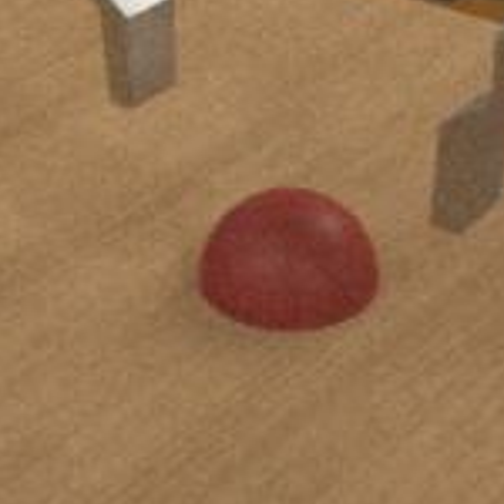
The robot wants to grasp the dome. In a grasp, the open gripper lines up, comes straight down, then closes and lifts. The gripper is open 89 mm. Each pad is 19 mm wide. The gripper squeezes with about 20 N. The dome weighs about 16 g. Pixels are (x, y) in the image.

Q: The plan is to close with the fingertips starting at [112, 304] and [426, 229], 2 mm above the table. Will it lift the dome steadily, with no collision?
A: Yes
